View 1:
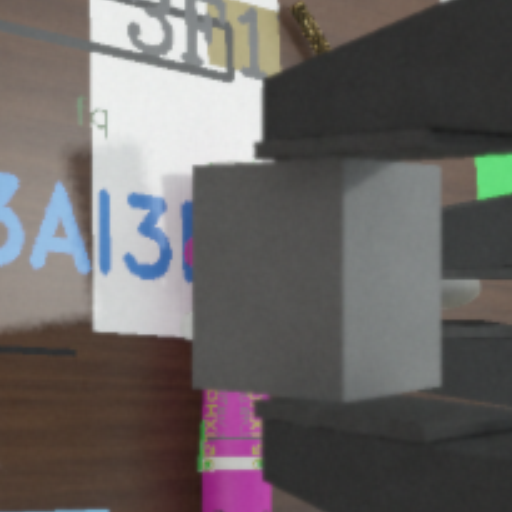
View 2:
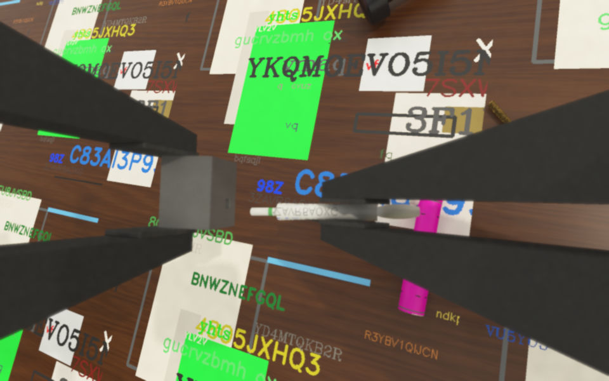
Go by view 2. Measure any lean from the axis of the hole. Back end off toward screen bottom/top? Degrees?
Toward screen top, 2.4°
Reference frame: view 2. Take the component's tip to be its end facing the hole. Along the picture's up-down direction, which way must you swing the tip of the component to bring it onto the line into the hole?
Upward
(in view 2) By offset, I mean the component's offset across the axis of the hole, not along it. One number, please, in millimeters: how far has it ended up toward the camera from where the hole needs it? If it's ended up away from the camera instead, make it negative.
-24 mm
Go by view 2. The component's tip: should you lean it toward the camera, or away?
toward
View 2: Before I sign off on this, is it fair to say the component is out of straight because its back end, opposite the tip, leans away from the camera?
No
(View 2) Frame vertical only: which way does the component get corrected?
Toward the top
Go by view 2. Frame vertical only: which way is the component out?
Toward the bottom
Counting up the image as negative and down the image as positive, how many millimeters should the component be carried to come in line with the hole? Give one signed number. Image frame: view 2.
-3 mm
